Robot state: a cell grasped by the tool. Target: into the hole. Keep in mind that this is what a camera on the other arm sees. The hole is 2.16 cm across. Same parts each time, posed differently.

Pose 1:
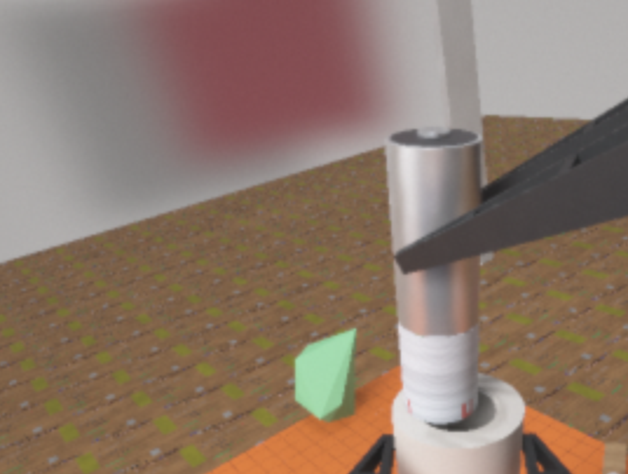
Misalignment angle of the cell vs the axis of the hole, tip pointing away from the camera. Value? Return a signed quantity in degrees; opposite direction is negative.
0.5
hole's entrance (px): [458, 406]

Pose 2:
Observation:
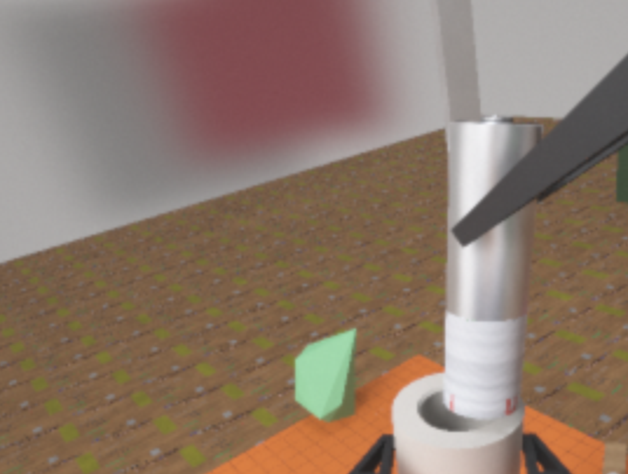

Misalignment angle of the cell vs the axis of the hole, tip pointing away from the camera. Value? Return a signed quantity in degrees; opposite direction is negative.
-8.8
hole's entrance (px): [458, 406]

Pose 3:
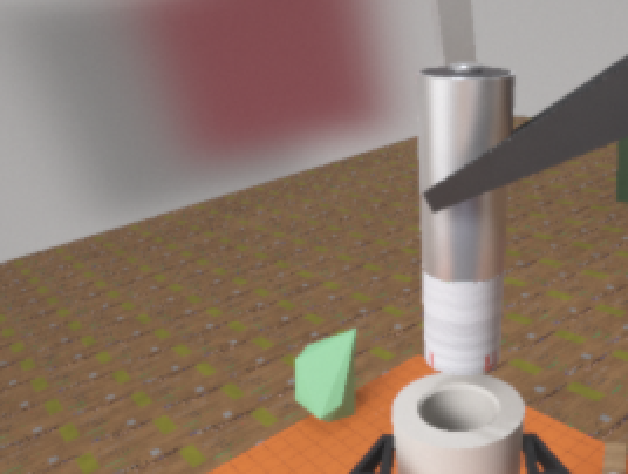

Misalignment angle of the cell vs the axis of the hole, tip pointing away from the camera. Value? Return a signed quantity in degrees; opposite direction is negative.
0.9
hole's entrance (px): [458, 406]

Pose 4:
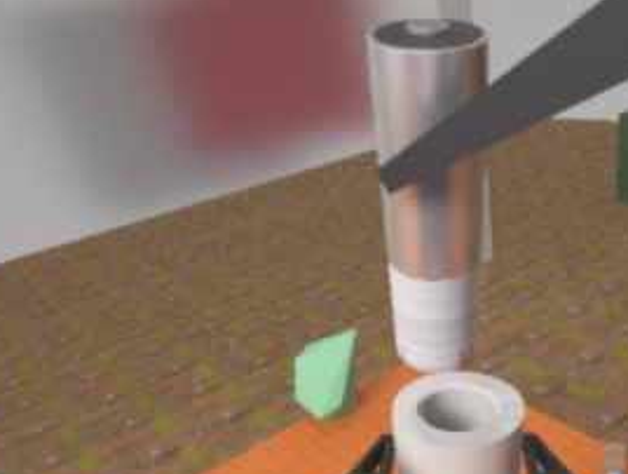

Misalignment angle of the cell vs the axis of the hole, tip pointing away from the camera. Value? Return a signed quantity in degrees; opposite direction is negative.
11.2
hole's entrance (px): [458, 406]

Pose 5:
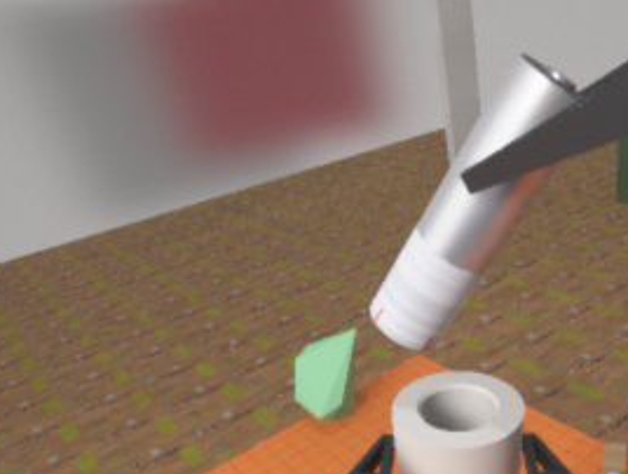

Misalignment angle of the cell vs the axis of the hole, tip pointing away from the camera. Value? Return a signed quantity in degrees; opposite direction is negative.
6.9
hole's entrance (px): [458, 406]

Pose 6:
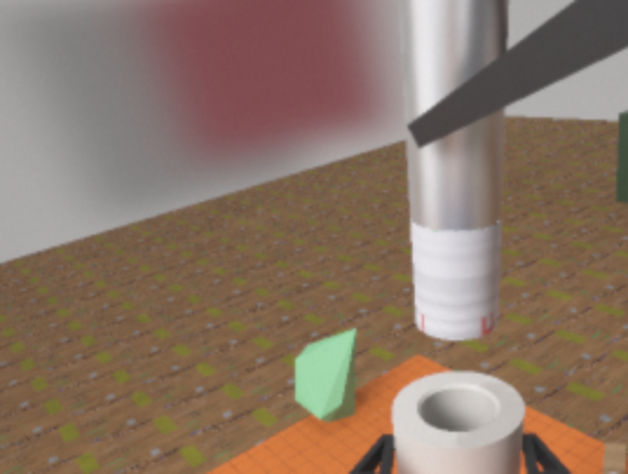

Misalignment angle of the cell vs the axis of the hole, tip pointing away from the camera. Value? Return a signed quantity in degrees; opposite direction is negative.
0.0
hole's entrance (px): [458, 406]

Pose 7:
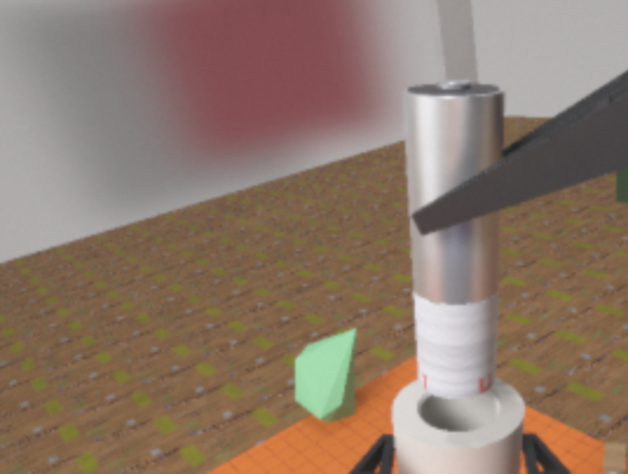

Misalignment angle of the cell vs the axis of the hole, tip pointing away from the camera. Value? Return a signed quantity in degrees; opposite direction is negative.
0.0
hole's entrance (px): [458, 406]
